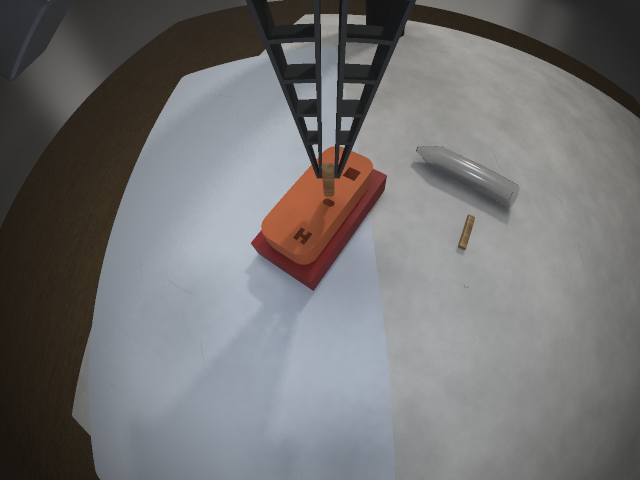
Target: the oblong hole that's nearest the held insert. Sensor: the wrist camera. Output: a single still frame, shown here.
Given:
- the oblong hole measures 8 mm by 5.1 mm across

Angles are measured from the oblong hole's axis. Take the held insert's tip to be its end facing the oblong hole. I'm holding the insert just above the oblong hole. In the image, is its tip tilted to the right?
No

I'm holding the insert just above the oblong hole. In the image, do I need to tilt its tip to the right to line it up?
Yes

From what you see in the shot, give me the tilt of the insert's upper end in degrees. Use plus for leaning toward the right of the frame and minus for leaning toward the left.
2°

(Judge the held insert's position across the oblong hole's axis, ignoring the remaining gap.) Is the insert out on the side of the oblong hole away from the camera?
Yes

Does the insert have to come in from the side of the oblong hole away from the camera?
Yes

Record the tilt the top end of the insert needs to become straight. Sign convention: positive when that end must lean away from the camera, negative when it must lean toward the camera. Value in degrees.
7°

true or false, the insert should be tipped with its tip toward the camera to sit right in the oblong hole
true

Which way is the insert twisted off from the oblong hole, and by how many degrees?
Counterclockwise, 35°

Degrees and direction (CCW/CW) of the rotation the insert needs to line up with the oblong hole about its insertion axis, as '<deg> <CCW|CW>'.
35 CW

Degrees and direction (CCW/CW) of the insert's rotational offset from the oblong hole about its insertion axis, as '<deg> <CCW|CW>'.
35 CCW
